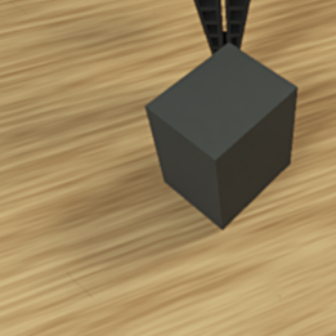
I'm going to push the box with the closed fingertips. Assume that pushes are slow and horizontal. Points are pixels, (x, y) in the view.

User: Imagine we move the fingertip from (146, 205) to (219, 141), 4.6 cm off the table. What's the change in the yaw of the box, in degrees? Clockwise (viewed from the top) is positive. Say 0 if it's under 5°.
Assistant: 0
